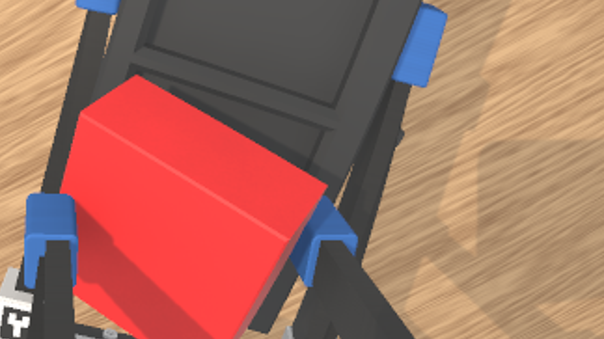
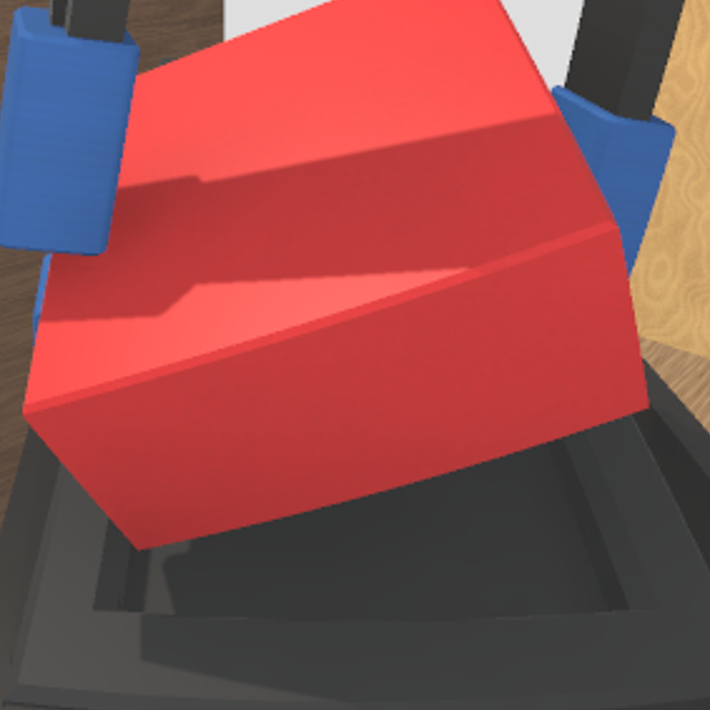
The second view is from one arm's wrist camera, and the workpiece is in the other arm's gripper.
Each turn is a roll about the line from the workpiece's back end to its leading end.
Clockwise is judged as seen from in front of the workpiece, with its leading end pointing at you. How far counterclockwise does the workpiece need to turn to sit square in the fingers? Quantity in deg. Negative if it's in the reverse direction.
-11
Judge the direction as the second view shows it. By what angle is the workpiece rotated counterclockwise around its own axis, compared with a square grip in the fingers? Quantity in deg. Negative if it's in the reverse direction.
-11
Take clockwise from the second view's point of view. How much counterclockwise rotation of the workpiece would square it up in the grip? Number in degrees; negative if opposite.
11
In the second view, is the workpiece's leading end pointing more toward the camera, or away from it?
Away
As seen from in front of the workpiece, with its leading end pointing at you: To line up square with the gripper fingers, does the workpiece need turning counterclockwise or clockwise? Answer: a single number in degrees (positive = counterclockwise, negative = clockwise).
-11
